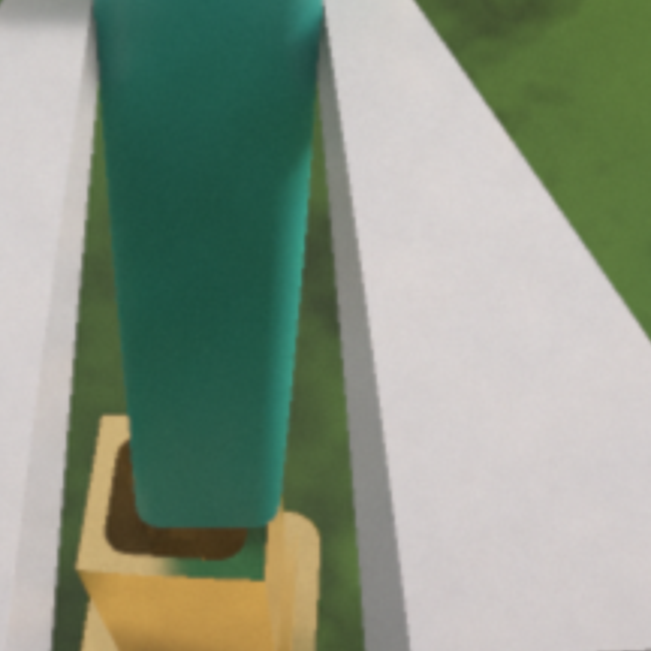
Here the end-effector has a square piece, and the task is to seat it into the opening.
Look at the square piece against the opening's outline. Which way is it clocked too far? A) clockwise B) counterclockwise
B
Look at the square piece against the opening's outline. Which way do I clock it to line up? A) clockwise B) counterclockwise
A
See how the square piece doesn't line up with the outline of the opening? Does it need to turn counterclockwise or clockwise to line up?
clockwise
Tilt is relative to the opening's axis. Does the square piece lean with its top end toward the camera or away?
away
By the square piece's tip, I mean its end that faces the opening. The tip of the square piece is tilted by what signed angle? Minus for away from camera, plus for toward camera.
+2.5°
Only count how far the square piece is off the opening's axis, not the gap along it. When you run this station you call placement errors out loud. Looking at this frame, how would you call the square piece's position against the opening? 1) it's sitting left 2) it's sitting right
2
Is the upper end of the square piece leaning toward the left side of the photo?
No
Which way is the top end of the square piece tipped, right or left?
It's tipped right.
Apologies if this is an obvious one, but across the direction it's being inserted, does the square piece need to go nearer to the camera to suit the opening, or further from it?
nearer
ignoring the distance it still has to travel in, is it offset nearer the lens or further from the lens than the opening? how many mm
further from the lens, 1.5 mm
